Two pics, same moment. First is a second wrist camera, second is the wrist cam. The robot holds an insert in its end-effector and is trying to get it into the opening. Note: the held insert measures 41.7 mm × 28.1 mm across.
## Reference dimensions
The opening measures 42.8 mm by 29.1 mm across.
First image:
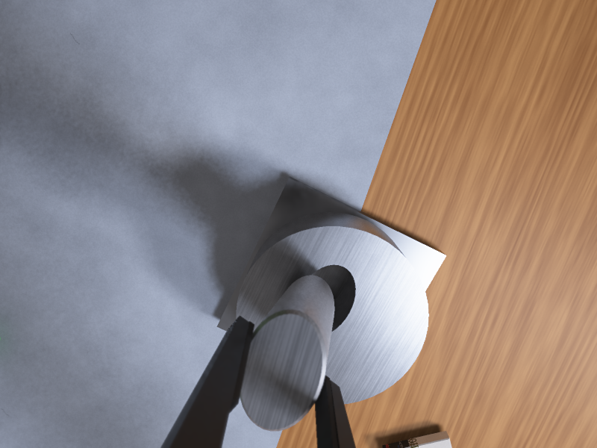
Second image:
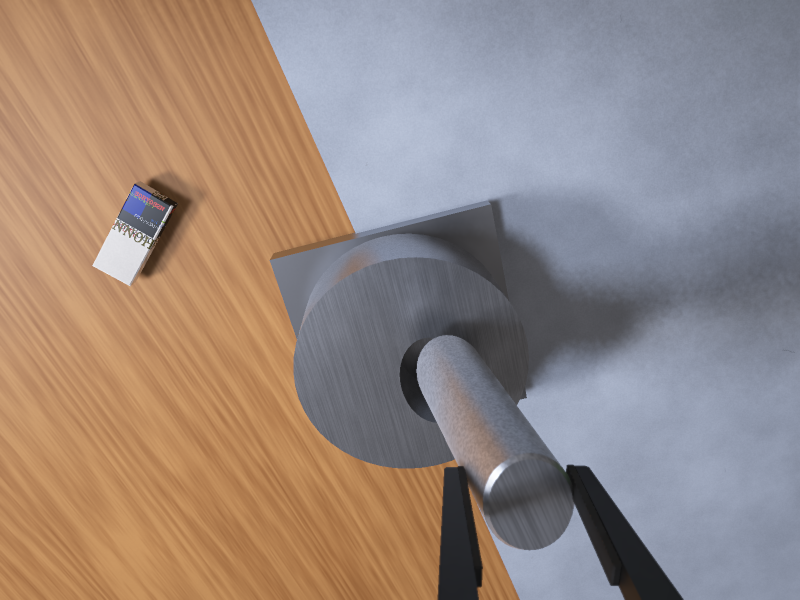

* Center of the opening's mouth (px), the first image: [324, 301]
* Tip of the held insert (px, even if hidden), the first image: [305, 315]
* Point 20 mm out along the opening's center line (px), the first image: [326, 318]
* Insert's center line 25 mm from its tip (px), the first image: [299, 329]
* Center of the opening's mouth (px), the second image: [434, 381]
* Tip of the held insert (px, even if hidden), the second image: [451, 375]
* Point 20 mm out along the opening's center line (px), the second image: [439, 405]
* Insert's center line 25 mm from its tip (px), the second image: [472, 410]
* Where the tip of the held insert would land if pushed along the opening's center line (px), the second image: [447, 363]
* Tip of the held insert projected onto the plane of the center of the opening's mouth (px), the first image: [305, 306]
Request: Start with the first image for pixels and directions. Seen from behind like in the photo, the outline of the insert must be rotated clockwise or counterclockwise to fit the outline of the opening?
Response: clockwise
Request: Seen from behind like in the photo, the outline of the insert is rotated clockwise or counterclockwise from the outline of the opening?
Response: counterclockwise
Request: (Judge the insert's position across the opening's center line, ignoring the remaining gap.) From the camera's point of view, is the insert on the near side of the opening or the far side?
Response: The far side.
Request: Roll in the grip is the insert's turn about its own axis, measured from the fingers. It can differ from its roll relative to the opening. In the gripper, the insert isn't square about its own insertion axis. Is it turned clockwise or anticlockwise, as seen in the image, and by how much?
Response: anticlockwise, 22.8°
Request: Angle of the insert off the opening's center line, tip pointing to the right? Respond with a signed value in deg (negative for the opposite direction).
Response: 5.1
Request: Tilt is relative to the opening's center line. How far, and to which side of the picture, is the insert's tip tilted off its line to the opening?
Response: 5.1° to the right
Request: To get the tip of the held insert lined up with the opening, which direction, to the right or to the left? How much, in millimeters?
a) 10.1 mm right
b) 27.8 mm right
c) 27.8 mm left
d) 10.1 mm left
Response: a
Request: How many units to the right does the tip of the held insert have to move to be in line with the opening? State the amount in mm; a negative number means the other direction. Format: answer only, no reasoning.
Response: 10.1
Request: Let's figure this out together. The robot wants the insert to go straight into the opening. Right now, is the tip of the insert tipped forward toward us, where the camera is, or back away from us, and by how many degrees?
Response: Back away from us, 10.4 degrees.
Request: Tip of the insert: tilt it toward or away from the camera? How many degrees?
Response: Toward, 10.4°
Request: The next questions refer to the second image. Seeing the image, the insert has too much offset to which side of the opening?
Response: The right
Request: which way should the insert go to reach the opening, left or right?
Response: left
